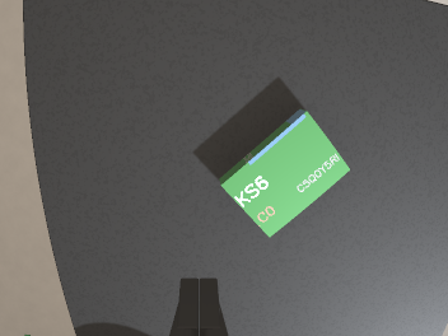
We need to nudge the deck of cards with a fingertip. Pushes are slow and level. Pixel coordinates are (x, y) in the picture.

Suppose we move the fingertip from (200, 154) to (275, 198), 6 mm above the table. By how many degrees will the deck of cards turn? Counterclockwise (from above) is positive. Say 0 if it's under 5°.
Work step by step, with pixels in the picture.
In the picture, it goes mostly right.
The center of mass is at (285, 174).
The push's line passes below the center of mass.
Pushing right, below the center of mass, turns it counterclockwise.
Answer: 43
